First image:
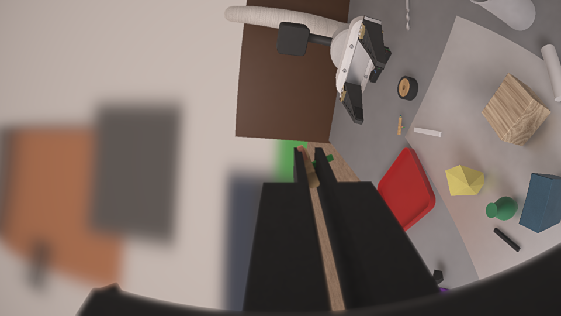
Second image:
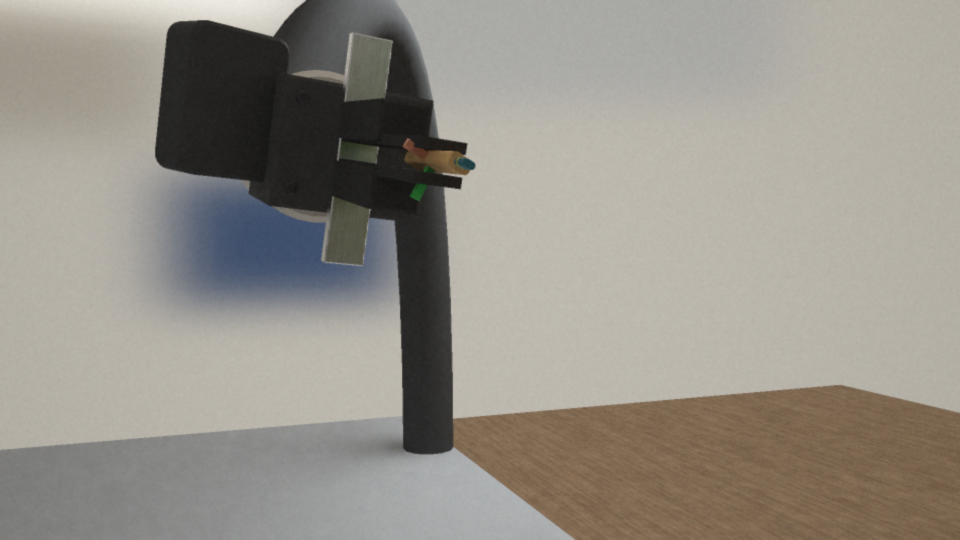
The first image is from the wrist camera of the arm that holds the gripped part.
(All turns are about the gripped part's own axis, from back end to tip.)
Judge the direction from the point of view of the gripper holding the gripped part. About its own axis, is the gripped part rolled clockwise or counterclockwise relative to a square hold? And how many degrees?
counterclockwise, 23 degrees
